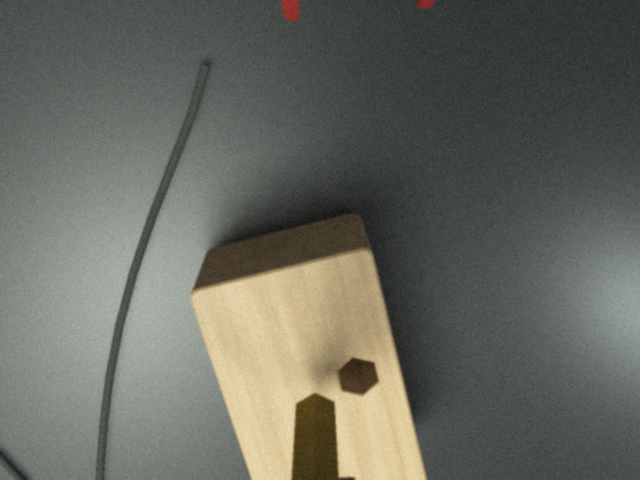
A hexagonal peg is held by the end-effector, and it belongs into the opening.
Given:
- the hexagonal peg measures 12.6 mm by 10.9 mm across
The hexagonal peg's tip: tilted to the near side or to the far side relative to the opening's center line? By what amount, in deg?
3° to the far side

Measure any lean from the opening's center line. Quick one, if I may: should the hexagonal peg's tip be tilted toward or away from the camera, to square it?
Toward

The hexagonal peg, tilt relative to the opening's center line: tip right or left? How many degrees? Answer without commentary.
1° right

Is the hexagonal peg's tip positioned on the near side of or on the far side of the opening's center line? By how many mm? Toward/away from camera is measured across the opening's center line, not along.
2 mm to the far side

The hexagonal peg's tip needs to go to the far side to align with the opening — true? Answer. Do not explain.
no

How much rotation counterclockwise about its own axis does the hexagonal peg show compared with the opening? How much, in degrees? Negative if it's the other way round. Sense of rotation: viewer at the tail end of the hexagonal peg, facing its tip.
-11

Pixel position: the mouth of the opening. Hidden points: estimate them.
(358, 376)

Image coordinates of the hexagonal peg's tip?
(315, 412)

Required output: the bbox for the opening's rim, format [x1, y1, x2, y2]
[337, 358, 378, 395]

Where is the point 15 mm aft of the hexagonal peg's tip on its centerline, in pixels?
(315, 442)

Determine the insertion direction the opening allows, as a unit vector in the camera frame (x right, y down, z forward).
[-0.04, -0.32, 0.95]

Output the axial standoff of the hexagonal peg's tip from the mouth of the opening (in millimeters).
12

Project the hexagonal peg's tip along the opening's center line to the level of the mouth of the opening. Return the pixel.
(314, 388)

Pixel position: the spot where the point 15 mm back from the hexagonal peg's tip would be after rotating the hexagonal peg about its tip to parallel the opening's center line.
(317, 444)
